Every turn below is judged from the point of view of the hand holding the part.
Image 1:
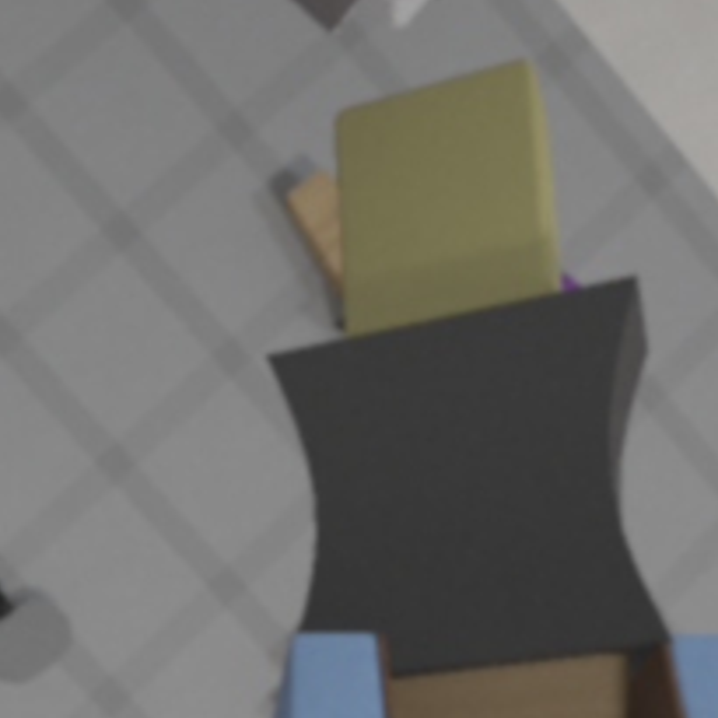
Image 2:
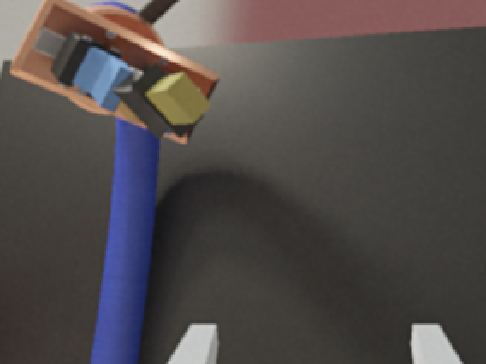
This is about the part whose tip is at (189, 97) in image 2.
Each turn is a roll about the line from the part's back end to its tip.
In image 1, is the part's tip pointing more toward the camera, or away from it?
away

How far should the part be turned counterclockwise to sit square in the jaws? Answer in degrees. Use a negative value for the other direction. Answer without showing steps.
-24

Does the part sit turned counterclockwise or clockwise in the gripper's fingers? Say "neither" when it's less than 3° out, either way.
counterclockwise
